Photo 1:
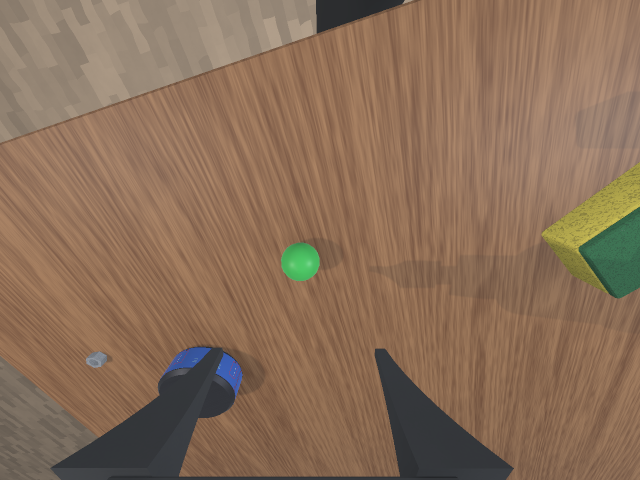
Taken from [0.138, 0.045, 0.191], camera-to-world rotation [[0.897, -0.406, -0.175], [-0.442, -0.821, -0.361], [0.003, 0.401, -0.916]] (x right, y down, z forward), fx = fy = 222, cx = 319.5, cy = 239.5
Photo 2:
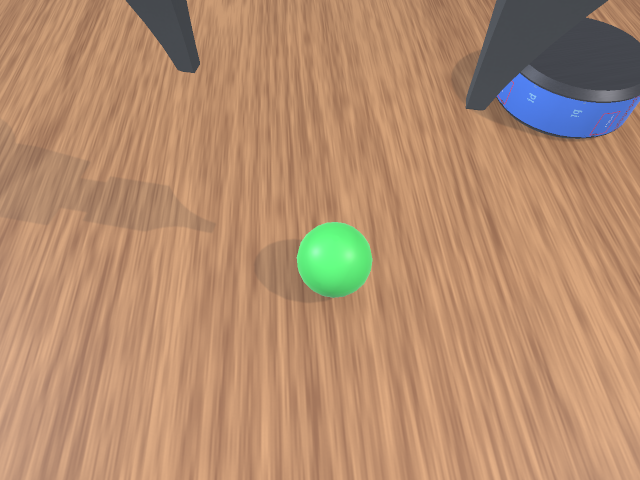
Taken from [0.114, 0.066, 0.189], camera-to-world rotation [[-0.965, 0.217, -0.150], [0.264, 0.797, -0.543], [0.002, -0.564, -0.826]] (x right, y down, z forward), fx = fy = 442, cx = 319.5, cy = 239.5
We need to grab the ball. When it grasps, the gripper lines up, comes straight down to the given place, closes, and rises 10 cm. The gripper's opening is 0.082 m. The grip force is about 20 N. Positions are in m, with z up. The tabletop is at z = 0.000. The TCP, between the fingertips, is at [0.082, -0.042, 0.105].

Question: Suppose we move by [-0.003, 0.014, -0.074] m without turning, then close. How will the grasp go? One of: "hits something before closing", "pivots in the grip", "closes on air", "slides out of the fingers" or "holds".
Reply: slides out of the fingers

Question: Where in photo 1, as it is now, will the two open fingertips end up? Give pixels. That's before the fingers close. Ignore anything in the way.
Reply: [245, 263] and [344, 264]

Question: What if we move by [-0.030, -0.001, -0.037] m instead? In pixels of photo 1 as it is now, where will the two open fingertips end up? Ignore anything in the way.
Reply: [209, 320] and [324, 321]

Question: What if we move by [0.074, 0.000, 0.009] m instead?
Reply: [351, 315] and [535, 316]

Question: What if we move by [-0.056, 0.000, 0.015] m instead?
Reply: [124, 408] and [281, 409]

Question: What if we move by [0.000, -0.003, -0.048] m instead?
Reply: [251, 297] and [361, 298]

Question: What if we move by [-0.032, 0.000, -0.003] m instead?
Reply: [180, 363] and [322, 363]

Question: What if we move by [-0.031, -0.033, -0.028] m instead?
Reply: [230, 359] and [342, 360]

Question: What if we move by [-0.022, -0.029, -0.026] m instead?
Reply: [236, 355] and [351, 356]

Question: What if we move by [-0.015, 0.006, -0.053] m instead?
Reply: [229, 292] and [337, 293]
